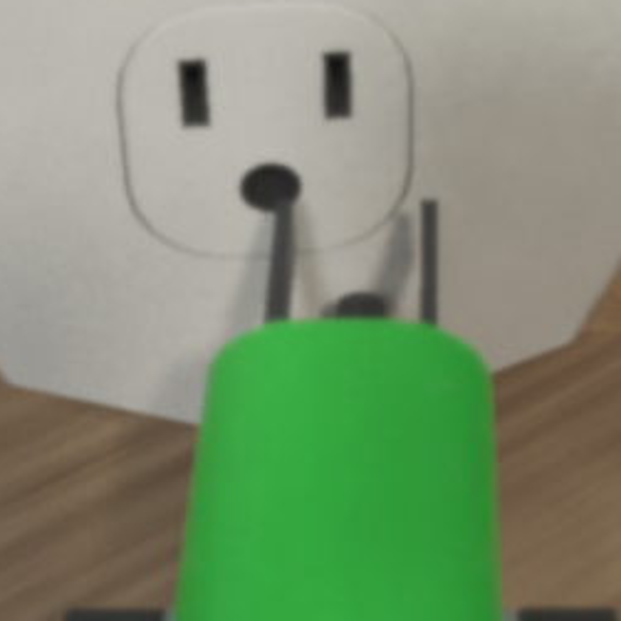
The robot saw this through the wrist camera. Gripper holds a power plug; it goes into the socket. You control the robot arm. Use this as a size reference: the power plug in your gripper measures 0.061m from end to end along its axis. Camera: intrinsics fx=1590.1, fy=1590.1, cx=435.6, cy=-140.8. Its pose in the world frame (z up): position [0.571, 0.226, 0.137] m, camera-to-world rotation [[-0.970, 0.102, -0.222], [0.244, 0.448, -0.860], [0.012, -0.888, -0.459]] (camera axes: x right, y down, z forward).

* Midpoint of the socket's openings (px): [268, 136]
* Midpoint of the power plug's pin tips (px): [359, 261]
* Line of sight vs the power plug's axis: 48°
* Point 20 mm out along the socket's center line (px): [273, 290]
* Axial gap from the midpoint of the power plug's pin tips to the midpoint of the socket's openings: 5.1 mm
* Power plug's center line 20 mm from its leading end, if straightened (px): [376, 430]
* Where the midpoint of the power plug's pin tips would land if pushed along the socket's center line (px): [355, 224]
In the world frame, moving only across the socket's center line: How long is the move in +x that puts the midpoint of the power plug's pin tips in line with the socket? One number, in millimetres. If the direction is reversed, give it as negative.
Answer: 7.7
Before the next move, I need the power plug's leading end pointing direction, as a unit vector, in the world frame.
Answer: [-0.24, -0.96, 0.11]
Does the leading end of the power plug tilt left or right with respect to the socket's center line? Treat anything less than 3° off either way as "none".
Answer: Right
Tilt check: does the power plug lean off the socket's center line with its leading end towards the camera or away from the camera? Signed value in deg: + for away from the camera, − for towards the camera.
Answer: -6
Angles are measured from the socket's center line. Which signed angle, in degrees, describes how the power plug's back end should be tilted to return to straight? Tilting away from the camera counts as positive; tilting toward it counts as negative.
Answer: -6°
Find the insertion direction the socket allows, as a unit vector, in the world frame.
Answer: [-0.13, -0.99, 0.00]
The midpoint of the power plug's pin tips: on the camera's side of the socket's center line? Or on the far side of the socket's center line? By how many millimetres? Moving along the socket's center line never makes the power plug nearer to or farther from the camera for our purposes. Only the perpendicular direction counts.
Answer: 11.1 mm to the far side
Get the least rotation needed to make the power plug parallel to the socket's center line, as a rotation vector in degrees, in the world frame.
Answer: [6, -1, 6]
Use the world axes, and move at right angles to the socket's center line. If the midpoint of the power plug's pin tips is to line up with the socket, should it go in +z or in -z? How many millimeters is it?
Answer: 10.8 mm +z
